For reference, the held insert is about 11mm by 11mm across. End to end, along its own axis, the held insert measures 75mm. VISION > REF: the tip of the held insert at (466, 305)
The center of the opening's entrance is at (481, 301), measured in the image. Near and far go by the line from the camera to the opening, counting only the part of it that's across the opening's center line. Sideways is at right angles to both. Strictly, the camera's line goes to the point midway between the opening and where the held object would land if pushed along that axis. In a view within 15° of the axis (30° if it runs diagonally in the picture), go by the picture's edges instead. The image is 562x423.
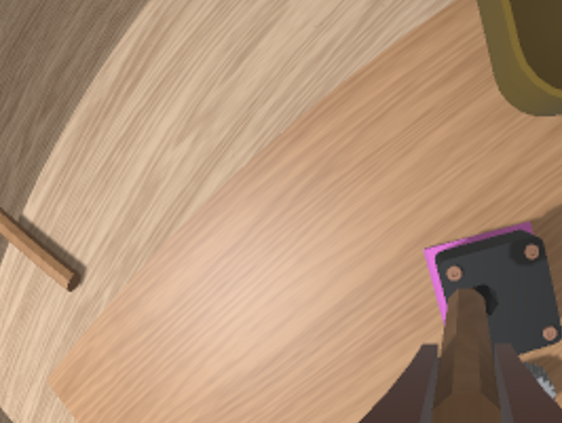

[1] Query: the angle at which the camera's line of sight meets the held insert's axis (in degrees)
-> 15
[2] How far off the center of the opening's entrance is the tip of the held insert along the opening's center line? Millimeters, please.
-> Hard to tell at this size: roughly 23 to 43 mm. A closer look would help.
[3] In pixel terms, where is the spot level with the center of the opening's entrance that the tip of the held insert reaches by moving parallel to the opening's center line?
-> (454, 281)
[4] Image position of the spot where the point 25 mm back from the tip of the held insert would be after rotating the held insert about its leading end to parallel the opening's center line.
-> (478, 330)
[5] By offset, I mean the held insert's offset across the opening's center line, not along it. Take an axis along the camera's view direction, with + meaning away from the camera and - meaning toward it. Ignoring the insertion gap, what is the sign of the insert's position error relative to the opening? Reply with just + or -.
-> -
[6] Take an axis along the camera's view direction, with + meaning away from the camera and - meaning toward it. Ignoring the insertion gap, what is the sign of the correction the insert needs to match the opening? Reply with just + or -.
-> +
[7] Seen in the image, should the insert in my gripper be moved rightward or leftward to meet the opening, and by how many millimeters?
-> Rightward, 5.2 mm
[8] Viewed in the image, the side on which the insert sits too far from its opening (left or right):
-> Left
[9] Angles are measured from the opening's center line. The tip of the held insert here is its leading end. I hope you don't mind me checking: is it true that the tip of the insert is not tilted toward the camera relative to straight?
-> Yes
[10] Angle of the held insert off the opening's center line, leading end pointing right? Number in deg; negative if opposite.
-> 6
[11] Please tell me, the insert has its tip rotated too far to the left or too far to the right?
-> Too far to the right.
